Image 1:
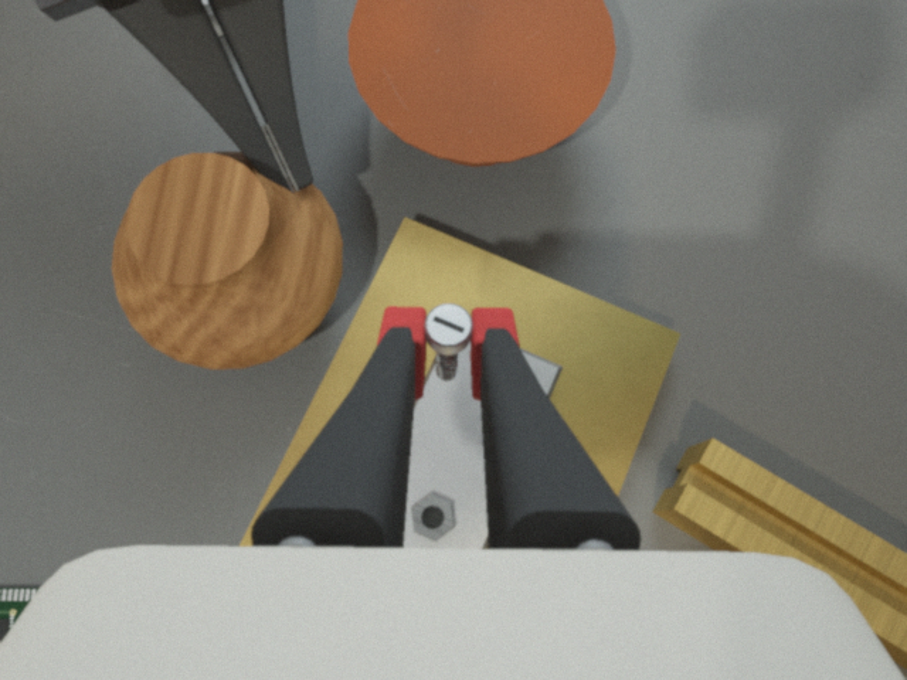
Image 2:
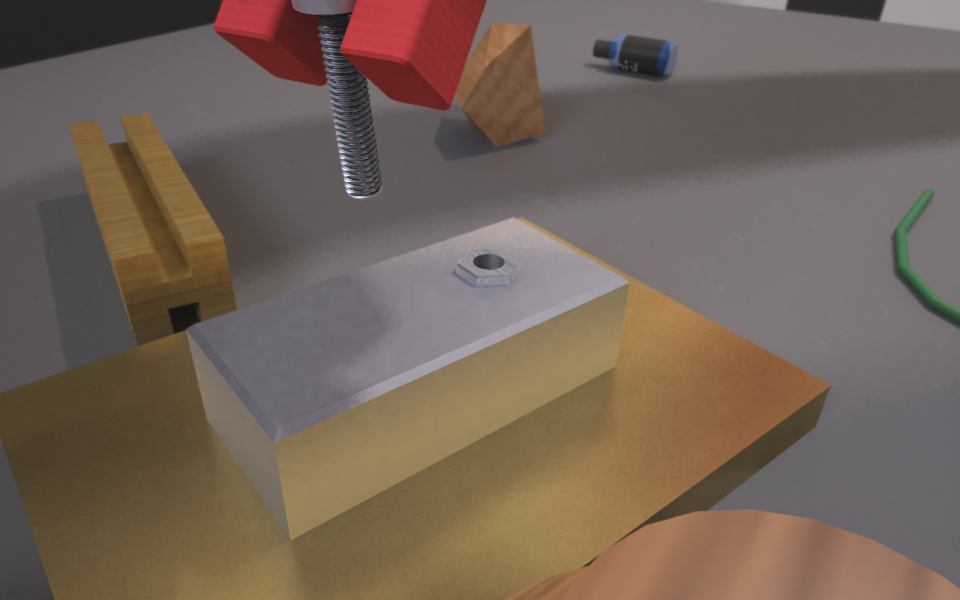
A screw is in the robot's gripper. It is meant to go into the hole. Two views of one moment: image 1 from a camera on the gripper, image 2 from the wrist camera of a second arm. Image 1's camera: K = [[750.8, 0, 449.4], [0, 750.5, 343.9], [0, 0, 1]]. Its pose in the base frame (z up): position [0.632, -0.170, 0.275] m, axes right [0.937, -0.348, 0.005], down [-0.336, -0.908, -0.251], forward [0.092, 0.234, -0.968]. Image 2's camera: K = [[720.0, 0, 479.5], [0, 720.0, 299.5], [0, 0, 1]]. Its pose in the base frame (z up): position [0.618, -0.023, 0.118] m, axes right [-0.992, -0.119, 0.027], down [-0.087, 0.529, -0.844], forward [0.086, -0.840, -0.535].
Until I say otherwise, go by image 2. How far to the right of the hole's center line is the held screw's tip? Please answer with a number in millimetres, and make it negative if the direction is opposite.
-23.0
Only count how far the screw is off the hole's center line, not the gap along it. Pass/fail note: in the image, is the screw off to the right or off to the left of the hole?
Off to the left
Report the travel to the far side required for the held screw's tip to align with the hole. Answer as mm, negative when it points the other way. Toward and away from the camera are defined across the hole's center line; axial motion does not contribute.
31.3
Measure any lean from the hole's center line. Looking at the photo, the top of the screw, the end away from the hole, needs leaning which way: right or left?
right
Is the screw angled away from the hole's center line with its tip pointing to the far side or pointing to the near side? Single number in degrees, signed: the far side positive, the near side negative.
5
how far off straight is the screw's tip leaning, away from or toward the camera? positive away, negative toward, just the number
+5°
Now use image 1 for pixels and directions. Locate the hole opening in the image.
(432, 517)
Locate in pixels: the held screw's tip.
(446, 371)
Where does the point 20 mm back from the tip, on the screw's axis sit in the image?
(447, 346)
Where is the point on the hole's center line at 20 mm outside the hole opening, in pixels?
(431, 515)
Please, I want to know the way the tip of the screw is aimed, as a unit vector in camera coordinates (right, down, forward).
[-0.02, 0.36, 0.93]
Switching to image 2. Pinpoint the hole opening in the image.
(488, 261)
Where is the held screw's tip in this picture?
(364, 190)
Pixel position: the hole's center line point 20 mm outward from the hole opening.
(492, 177)
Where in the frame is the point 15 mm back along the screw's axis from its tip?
(350, 101)
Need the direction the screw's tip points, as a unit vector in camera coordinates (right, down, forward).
[0.04, 0.79, 0.61]
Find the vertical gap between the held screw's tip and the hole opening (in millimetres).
30.7
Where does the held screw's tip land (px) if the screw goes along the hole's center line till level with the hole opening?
(374, 345)
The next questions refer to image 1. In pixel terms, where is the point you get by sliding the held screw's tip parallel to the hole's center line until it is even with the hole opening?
(446, 392)
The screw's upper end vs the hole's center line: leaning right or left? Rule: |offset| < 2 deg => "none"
none
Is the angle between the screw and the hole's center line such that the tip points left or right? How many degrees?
1 deg left
